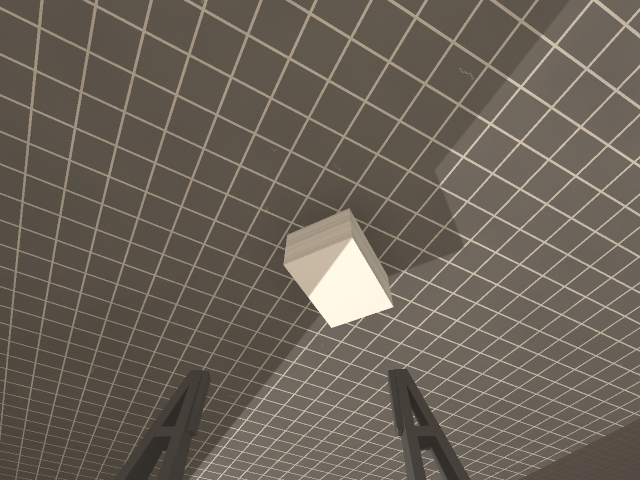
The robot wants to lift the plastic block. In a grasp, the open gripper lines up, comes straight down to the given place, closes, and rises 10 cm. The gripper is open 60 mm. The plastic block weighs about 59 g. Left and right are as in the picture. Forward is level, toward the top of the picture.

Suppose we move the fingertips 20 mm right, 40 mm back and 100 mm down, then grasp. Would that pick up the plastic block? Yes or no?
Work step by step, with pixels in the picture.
Open fingertips: (292, 268) and (392, 267)
Their height above the table: 10 mm
Way in: clear.
The fingers overlap it by 17 mm from their tips.
Width at the pads: 47 mm
Once gripped, the pads press on it about 25° from head-on.
Weight: about 59 g
Center of mass: (340, 270), 1 mm horizontally from the middle of where it's gripped
The pads can hold that.
Answer: Yes
